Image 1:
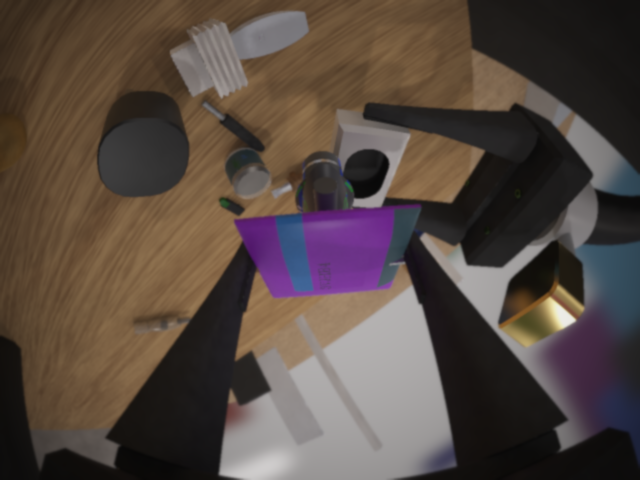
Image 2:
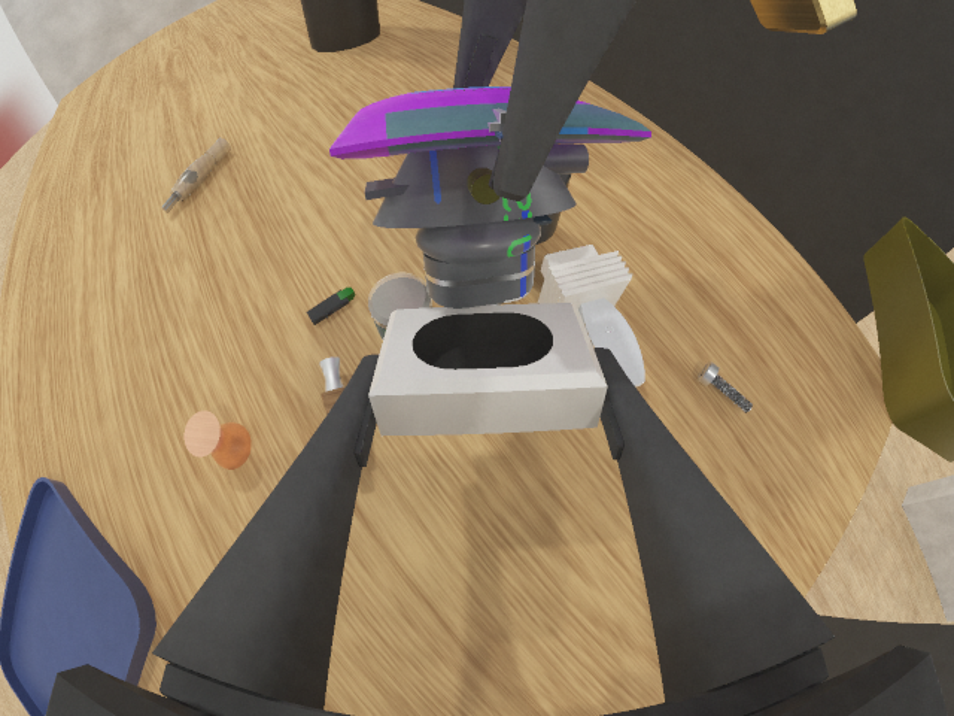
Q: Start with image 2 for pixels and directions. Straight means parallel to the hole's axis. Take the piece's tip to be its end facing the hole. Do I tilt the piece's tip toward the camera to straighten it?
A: Yes.
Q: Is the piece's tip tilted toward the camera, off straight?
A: No.
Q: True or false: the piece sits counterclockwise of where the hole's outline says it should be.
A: True.
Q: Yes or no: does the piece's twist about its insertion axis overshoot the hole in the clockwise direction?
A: No
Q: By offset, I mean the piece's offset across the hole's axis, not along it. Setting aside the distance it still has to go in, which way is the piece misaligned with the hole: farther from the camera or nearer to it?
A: Farther
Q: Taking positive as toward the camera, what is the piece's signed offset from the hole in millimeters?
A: -21 mm
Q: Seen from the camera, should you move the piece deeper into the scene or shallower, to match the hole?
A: Shallower
